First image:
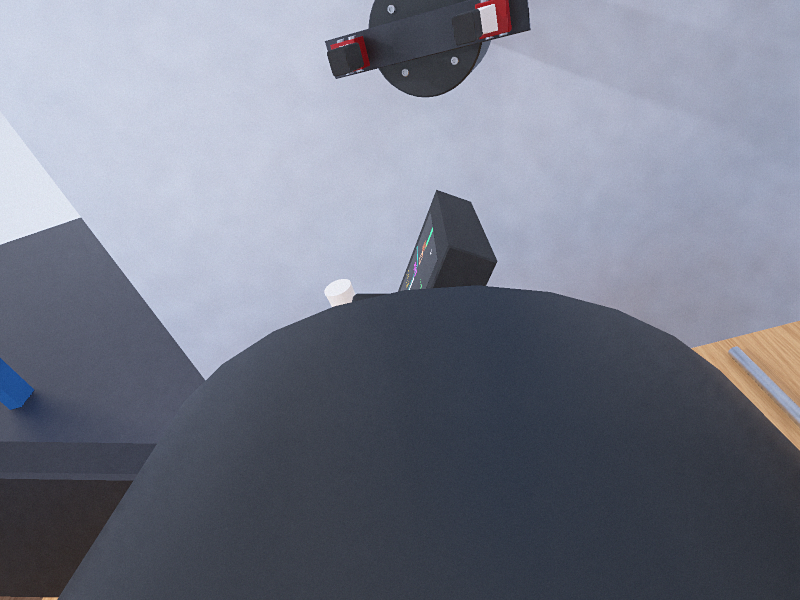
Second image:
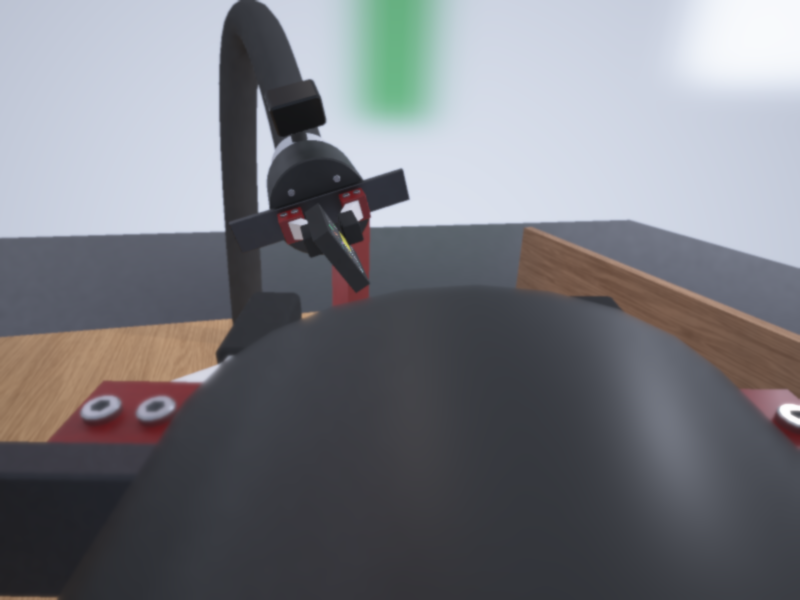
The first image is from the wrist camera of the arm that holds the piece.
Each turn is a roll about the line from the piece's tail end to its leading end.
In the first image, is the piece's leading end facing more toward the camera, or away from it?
Away
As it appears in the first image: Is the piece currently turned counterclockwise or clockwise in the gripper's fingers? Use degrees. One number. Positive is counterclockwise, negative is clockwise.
-19
